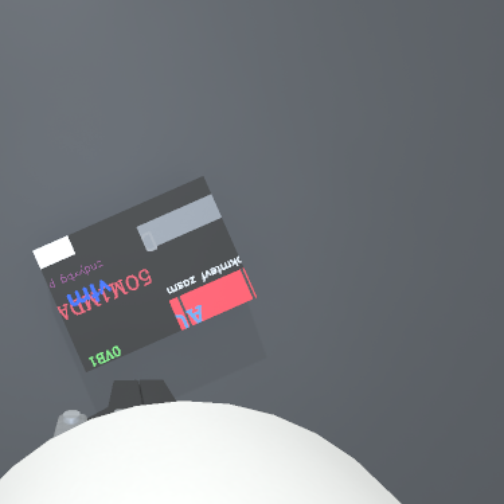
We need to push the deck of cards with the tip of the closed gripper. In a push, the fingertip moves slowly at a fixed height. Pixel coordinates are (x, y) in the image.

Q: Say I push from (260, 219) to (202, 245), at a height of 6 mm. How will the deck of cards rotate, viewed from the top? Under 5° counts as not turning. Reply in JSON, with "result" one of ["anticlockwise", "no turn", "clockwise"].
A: {"result": "no turn"}

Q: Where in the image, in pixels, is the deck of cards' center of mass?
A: (142, 271)

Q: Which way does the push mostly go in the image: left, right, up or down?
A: left
